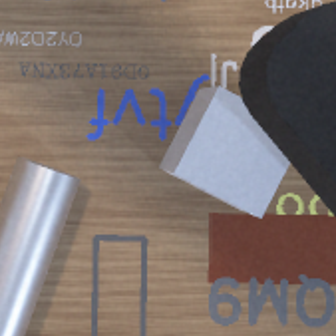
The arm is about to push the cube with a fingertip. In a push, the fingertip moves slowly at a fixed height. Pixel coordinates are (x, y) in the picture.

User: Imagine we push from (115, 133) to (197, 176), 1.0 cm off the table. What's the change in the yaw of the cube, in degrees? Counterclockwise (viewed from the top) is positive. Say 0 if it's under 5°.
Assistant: 46
